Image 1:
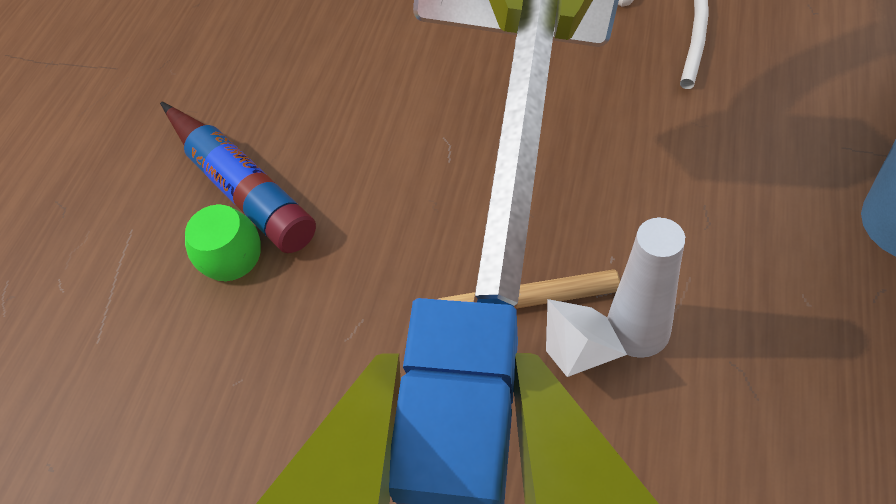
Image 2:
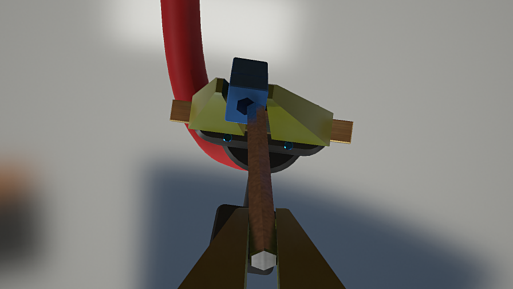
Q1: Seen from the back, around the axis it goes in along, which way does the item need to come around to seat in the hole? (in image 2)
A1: Clockwise

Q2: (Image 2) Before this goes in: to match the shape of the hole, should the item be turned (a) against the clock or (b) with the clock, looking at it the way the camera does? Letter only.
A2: b

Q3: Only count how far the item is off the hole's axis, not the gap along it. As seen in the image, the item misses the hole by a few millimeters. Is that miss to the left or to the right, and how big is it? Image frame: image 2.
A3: To the right, 3 mm

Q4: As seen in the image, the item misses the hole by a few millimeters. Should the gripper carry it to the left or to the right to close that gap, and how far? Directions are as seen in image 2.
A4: To the left, 3 mm

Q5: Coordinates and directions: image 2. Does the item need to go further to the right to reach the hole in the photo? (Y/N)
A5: N

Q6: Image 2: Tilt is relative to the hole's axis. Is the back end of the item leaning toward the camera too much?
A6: Yes

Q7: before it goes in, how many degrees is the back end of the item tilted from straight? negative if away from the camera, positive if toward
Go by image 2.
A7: +2°

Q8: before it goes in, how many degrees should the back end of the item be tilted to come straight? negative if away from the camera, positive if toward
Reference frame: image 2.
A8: -2°

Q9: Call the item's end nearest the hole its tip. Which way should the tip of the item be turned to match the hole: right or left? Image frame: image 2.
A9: Right

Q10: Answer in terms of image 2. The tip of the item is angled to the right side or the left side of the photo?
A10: It is angled to the left side.

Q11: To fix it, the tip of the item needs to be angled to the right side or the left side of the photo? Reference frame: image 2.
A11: It needs to be angled to the right side.
